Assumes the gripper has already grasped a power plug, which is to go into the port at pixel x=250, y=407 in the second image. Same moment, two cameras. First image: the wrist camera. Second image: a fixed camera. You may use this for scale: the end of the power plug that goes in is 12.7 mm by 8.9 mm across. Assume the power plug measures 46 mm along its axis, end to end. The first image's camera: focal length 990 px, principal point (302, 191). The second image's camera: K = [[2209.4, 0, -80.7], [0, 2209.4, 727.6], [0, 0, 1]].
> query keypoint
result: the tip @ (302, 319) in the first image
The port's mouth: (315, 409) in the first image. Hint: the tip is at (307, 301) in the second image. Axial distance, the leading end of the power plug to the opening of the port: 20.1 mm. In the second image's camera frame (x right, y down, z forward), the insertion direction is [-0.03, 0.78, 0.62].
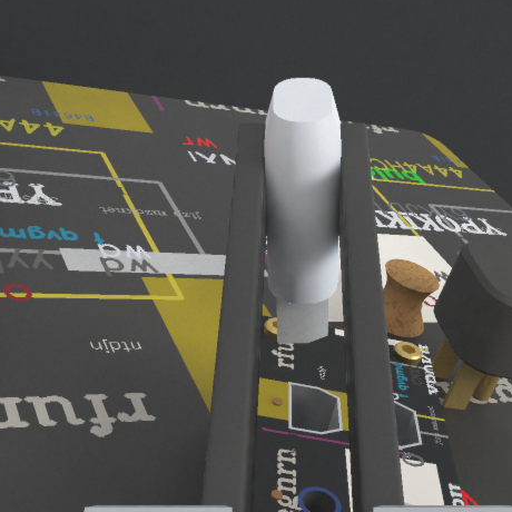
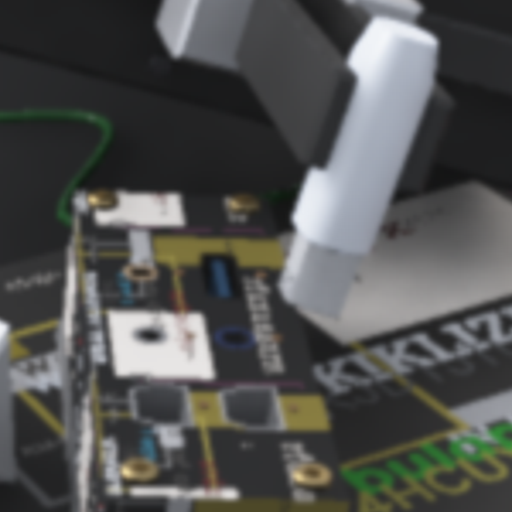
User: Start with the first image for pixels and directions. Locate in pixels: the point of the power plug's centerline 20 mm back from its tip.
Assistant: (302, 231)
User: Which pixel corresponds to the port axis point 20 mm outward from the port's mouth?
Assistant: (340, 323)
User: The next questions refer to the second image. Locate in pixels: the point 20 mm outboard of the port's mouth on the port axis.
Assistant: (265, 303)
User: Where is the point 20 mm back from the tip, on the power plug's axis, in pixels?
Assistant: (348, 187)
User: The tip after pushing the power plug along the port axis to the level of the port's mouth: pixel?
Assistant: (291, 405)
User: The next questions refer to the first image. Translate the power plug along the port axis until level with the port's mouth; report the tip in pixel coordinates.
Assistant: (278, 406)
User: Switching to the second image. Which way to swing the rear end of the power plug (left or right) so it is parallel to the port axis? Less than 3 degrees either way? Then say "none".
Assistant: Left
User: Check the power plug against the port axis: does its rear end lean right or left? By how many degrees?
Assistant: 11 degrees right
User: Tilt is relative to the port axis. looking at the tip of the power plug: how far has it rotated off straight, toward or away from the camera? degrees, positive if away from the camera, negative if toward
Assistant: -12°
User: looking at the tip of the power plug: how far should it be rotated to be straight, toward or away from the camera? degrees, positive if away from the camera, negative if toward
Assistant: +12°
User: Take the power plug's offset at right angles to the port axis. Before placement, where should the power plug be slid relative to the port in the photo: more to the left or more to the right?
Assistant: It should be slid more to the left.
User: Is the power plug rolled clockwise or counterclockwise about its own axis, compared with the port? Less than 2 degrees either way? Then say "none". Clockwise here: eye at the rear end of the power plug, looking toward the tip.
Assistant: none
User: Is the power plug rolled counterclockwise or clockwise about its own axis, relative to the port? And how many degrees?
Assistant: 0 degrees
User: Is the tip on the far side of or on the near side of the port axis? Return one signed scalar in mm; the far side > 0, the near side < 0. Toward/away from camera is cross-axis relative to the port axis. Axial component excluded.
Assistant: +2.5
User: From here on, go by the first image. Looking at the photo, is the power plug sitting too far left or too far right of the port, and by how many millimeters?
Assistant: Too far left, 6.8 mm
